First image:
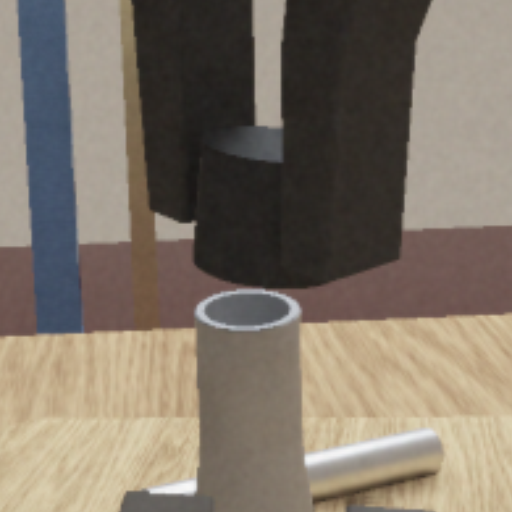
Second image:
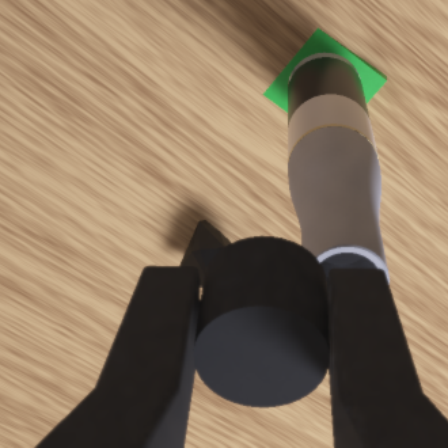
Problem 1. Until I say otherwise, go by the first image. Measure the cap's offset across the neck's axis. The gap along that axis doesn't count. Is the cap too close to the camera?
Yes.
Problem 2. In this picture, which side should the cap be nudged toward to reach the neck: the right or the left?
It should be nudged toward the left.
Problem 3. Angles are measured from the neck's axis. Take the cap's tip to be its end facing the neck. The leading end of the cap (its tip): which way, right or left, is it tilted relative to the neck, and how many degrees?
Left, 6°
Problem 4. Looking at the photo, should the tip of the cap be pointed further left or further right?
It should be pointed further right.
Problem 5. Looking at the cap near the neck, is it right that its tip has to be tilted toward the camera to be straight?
No
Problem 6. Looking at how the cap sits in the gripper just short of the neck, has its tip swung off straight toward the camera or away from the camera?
Its tip has swung 4° toward the camera.
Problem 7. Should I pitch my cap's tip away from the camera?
Yes.
